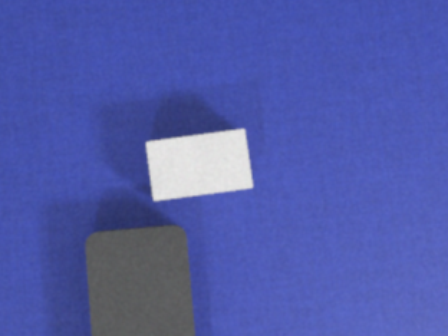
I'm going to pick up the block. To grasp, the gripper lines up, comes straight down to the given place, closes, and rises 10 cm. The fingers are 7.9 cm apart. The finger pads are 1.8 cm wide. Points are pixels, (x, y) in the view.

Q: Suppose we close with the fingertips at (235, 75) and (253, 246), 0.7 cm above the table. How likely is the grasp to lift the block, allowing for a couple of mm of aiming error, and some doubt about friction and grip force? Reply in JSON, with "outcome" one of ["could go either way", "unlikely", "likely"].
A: {"outcome": "likely"}
